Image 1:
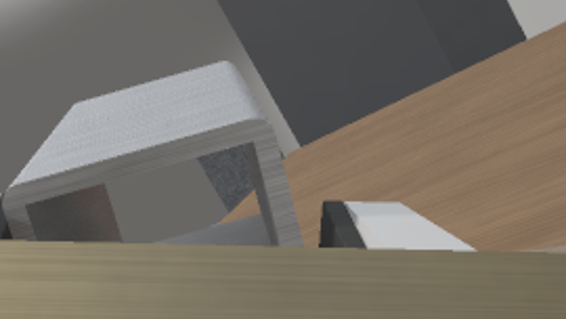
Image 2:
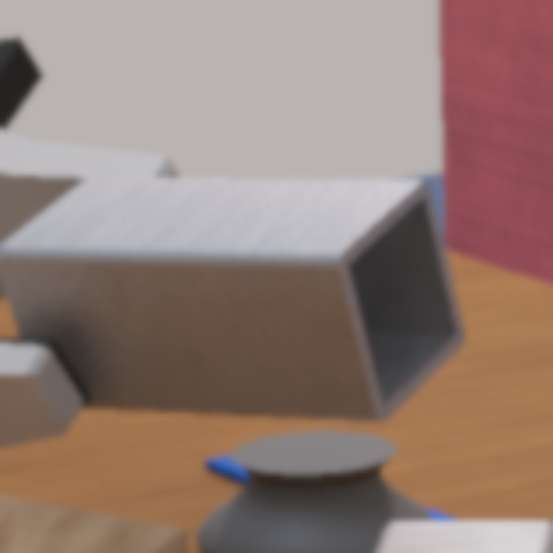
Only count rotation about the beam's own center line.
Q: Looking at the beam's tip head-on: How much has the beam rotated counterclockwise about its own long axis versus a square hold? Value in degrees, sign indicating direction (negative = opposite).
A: -17
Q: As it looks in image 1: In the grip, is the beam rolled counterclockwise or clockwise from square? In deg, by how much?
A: 17° counterclockwise
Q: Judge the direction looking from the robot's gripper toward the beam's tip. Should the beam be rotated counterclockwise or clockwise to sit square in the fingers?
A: Clockwise
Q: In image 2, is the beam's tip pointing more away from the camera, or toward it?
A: Toward
